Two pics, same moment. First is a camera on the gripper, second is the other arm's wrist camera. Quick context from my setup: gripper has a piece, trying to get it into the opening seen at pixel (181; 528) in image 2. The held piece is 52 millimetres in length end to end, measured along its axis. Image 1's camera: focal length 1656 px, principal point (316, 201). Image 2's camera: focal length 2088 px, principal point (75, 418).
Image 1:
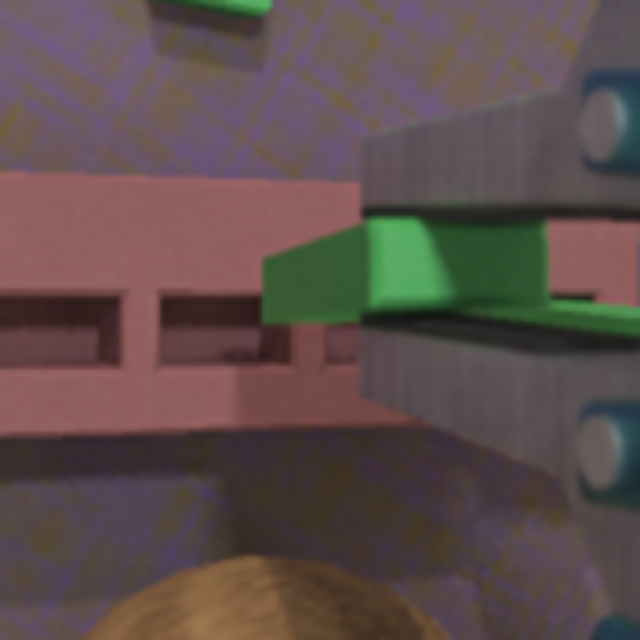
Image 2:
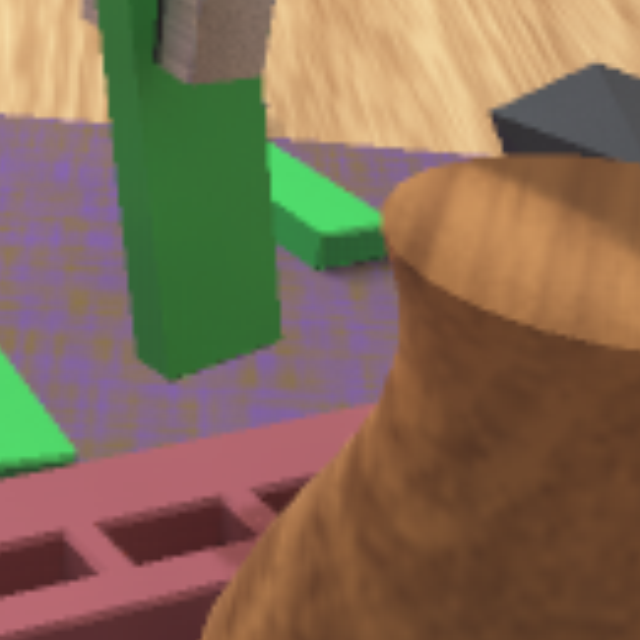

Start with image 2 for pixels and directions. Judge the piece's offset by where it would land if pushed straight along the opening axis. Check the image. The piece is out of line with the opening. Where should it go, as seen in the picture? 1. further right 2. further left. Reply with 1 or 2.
2
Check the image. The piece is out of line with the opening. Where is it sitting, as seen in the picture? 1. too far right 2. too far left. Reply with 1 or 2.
1
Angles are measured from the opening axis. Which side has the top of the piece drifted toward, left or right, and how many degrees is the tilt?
Left, 11°
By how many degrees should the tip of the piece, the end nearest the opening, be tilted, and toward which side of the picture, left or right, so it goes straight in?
11° to the left
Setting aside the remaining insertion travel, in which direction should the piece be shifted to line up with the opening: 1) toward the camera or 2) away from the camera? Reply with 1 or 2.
1
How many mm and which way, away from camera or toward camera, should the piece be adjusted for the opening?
8 mm toward the camera.
